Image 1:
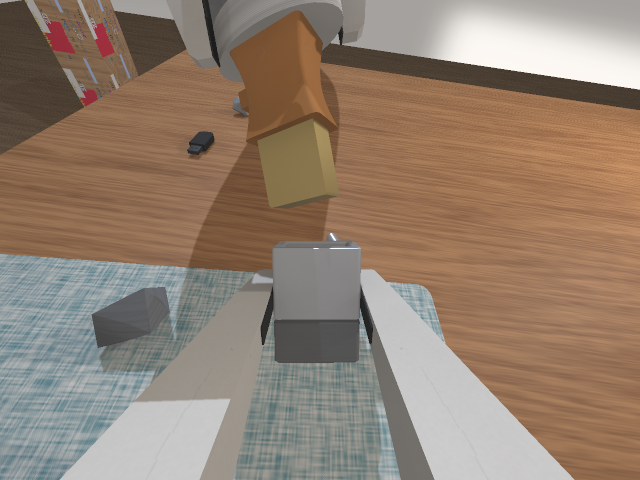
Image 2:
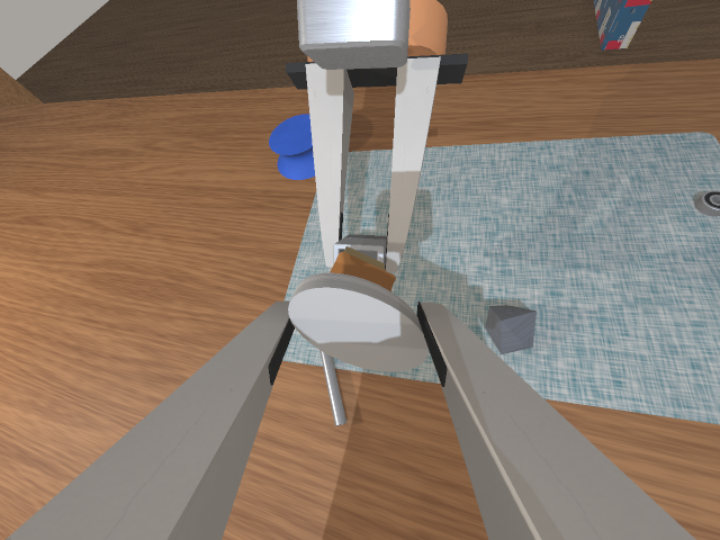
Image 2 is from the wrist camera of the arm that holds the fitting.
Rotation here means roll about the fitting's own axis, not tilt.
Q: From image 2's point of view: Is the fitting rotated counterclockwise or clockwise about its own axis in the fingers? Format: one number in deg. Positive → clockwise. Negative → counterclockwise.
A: 25
